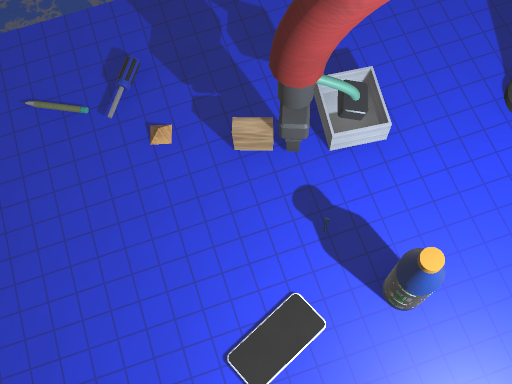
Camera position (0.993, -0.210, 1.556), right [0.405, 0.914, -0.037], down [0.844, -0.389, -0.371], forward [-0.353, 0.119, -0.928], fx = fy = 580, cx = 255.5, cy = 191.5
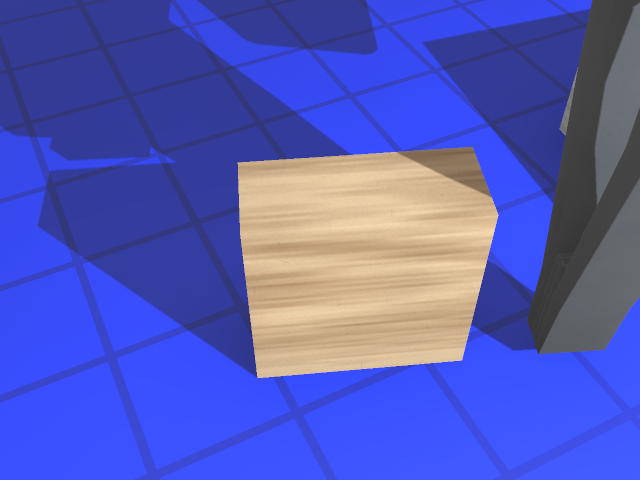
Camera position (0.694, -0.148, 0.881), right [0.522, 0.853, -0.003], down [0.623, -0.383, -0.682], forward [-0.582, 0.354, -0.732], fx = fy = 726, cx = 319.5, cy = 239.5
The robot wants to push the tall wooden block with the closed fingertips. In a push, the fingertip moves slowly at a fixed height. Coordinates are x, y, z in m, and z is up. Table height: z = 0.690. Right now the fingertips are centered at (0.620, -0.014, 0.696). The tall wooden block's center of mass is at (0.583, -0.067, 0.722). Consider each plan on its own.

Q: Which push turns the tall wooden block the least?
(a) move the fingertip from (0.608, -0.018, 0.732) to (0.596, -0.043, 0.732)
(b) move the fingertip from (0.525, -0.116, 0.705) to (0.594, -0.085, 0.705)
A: (a)

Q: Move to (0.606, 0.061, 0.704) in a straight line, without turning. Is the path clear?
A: No.

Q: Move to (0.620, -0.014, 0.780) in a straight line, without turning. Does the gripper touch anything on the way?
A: No

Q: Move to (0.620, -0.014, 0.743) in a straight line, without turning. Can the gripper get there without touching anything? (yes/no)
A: yes

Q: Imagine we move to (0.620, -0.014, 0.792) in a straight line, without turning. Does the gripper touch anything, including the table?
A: No
